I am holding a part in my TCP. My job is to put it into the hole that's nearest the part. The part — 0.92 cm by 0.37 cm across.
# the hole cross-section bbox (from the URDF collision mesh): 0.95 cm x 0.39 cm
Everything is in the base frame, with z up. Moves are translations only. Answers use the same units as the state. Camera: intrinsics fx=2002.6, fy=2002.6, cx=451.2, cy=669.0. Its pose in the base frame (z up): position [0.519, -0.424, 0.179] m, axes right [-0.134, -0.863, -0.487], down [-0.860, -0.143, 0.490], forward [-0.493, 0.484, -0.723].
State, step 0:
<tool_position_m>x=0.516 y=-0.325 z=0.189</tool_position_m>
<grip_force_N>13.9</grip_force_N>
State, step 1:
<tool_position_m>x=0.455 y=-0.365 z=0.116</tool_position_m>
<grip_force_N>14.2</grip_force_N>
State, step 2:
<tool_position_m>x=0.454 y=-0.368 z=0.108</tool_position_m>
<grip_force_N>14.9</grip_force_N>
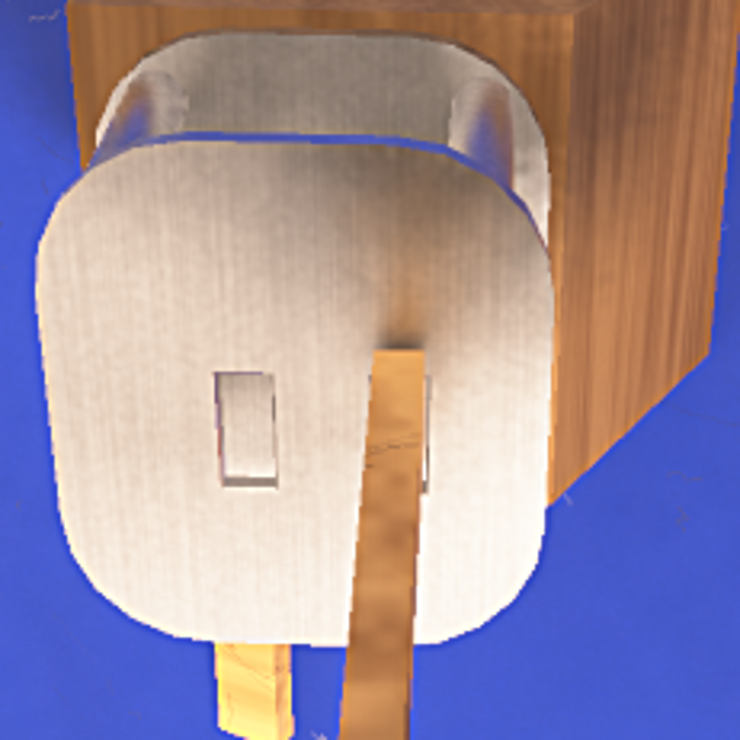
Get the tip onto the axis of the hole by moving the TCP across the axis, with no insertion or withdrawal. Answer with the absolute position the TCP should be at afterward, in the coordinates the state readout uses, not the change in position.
x=0.451 y=-0.368 z=0.108
